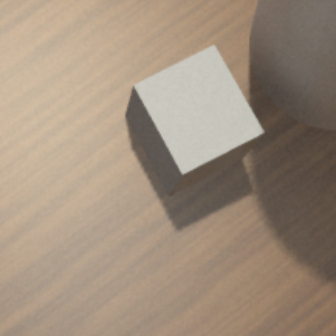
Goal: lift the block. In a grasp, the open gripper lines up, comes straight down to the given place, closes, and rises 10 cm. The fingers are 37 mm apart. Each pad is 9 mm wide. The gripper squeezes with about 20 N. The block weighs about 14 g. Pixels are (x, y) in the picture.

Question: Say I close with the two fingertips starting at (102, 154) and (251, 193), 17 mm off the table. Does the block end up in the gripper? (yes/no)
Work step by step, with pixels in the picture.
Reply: Way in: clear.
The fingers overlap it by 14 mm from their tips.
They meet a corner or a slope.
That's too steep for friction to hold.
Answer: no
